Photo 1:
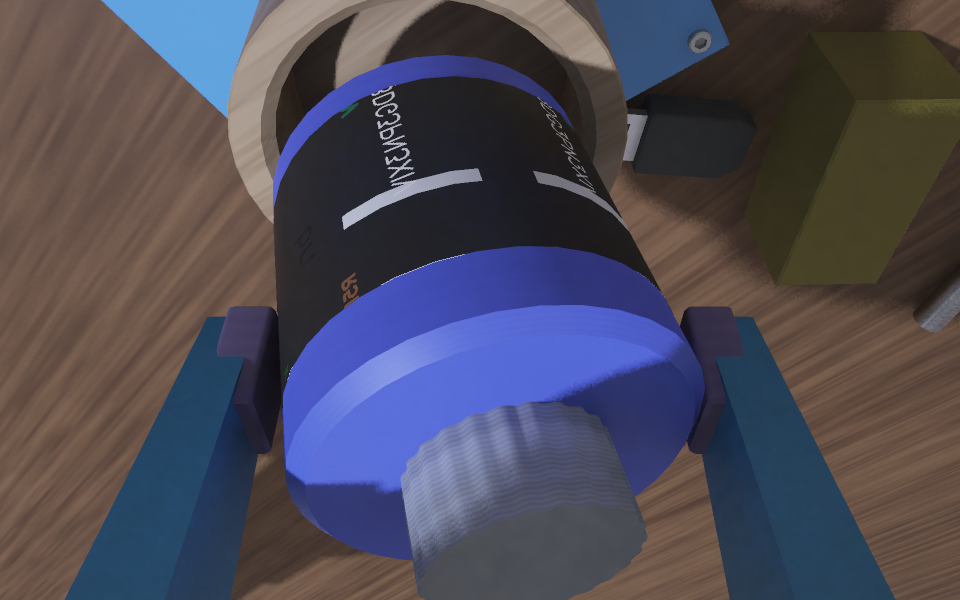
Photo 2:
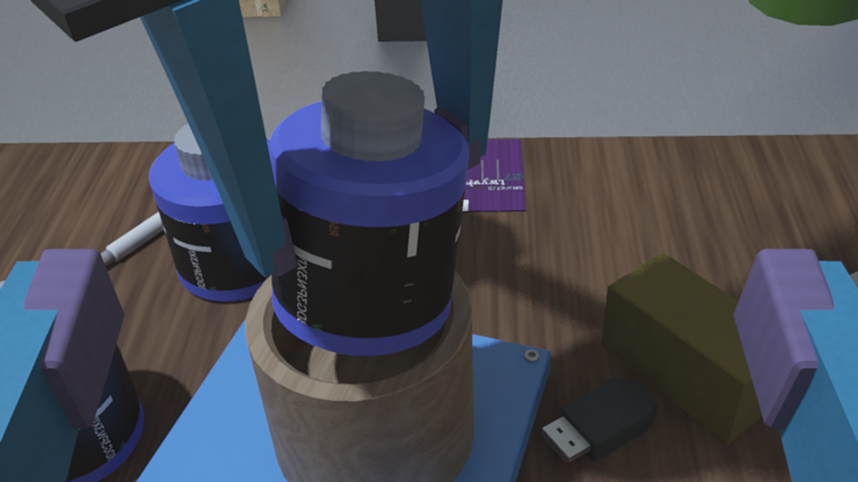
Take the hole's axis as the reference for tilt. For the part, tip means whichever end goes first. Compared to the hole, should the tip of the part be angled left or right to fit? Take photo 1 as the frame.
Right.
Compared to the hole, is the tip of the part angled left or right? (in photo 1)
Left.
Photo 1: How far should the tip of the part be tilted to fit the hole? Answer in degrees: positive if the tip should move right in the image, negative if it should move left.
+10°
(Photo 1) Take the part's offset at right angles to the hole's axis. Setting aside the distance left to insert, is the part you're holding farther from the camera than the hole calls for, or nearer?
Farther
